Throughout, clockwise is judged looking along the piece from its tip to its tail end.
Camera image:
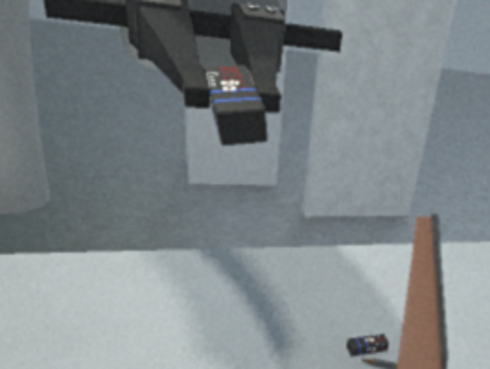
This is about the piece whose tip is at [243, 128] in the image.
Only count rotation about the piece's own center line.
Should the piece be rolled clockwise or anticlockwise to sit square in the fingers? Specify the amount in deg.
clockwise, 8 degrees
